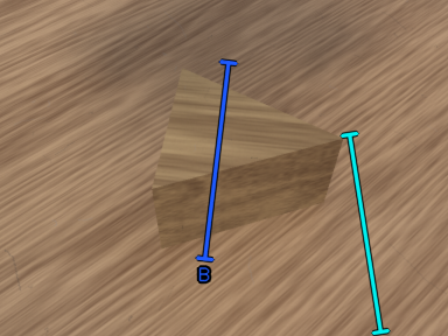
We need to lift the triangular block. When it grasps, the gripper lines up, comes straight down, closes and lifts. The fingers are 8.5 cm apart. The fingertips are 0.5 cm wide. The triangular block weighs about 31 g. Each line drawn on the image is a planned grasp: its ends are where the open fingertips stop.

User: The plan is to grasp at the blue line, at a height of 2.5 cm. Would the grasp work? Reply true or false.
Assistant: true
